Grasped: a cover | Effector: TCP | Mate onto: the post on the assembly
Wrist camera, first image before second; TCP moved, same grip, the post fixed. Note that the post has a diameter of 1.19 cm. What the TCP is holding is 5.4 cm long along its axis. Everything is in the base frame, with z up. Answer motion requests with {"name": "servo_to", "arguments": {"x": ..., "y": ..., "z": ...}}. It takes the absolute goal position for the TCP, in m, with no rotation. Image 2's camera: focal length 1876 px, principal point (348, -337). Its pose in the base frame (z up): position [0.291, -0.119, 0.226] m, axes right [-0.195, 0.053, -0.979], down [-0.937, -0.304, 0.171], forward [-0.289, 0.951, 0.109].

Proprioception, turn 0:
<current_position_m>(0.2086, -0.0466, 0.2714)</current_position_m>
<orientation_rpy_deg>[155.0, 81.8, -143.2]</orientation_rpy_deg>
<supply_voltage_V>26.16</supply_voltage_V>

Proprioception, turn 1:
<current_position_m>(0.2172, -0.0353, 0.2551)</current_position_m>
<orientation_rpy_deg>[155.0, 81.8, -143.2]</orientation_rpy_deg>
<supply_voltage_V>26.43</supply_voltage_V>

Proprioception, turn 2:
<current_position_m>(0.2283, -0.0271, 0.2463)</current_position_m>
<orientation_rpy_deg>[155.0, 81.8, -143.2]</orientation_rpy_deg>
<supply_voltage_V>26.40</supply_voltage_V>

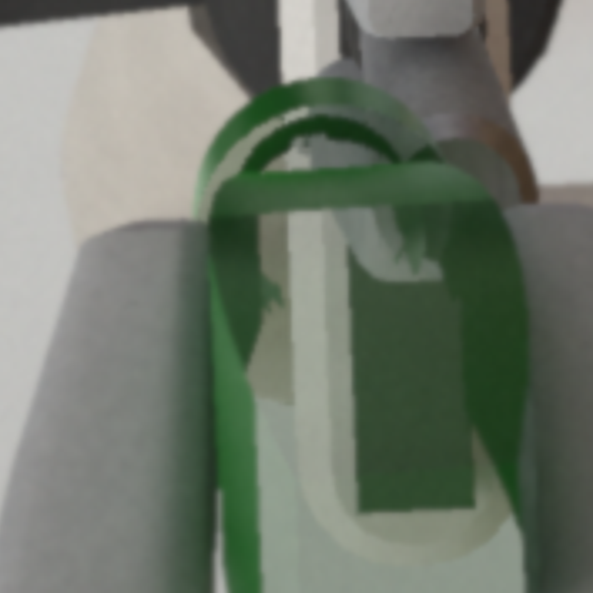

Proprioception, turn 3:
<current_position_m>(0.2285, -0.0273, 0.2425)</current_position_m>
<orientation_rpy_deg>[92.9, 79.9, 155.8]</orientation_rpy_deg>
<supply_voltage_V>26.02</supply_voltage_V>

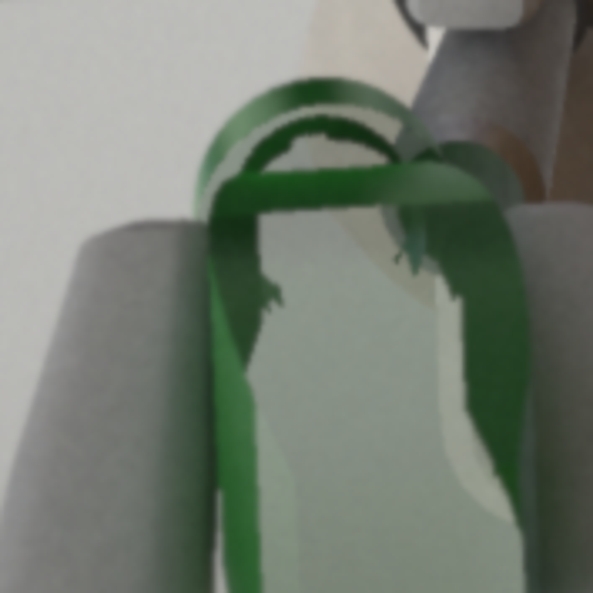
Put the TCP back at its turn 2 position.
{"name": "servo_to", "arguments": {"x": 0.2283, "y": -0.0271, "z": 0.2463}}
